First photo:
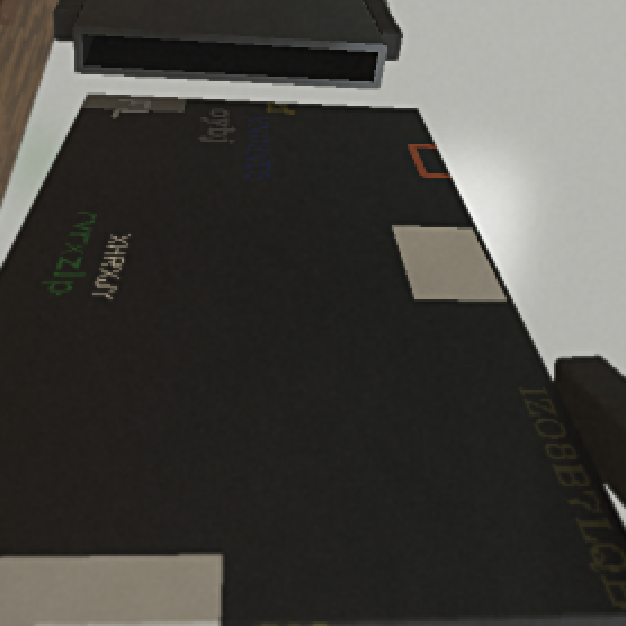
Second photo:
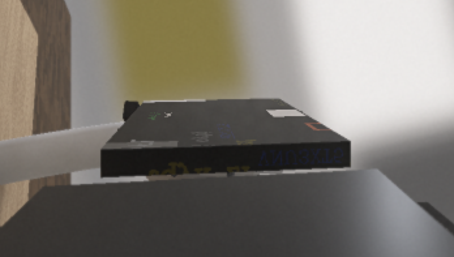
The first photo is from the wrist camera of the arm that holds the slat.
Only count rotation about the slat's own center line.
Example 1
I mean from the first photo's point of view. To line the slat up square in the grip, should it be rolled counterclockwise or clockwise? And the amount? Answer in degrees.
Counterclockwise, 4 deg

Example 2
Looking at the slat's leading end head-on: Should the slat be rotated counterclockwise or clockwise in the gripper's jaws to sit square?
Clockwise

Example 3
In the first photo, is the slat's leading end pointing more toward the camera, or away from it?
Away

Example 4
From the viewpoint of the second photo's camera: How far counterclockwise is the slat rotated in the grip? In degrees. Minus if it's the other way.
4
